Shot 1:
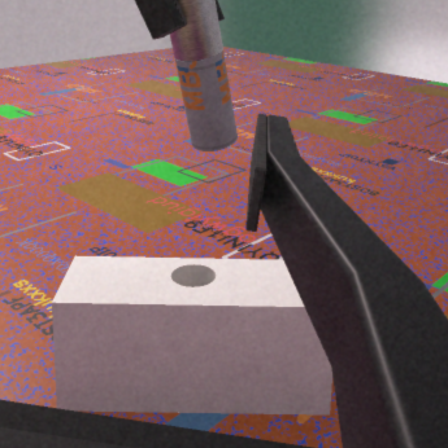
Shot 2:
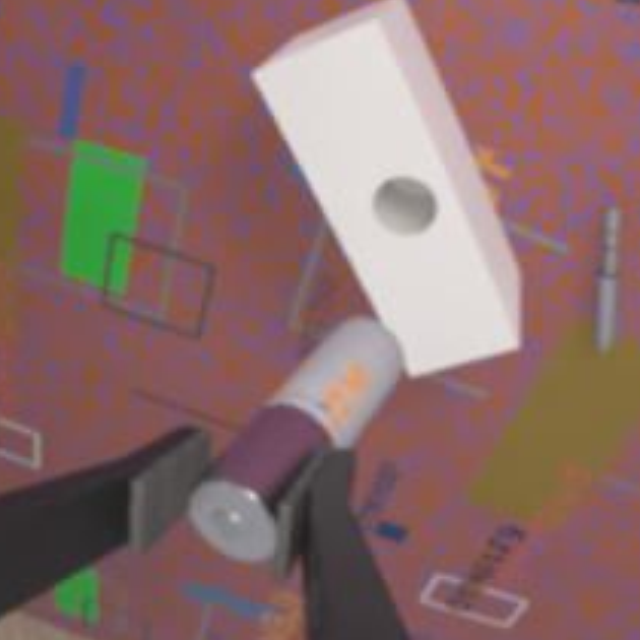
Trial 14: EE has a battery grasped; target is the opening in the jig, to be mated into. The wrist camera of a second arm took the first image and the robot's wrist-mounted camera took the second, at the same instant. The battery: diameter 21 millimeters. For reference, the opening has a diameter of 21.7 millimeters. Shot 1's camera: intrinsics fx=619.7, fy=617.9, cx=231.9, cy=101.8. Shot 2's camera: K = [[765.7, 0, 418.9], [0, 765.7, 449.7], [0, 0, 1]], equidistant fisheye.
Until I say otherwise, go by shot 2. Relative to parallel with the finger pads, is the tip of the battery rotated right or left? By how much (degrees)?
right, 13°
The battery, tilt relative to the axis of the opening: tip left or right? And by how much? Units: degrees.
right, 14°
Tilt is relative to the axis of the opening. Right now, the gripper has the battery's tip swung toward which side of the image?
Right
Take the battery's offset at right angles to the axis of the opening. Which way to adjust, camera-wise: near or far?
Near.
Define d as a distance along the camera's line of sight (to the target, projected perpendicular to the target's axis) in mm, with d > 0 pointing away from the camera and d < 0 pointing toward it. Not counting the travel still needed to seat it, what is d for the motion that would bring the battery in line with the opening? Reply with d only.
-10
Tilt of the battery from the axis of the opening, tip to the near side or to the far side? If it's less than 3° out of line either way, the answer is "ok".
ok
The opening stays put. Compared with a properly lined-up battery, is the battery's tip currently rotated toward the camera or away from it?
The tip is rotated 2° away from the camera.
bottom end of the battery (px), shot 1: (214, 140)
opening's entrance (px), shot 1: (193, 275)
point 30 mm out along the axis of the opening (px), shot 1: (194, 217)
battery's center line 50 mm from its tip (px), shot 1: (195, 35)
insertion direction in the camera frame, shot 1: [-0.03, 0.97, 0.23]
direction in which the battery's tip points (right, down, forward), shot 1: [0.15, 0.91, 0.39]
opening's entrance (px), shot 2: (404, 206)
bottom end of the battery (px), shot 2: (367, 353)
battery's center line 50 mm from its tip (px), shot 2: (277, 463)
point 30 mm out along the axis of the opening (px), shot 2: (391, 247)
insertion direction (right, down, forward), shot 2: [0.11, -0.67, 0.73]
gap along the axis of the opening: 70 mm
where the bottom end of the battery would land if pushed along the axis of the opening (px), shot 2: (401, 234)
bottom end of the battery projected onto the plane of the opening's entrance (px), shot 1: (212, 281)
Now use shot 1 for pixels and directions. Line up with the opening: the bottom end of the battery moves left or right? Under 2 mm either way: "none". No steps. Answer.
left
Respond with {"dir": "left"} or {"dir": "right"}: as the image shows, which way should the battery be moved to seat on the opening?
{"dir": "left"}
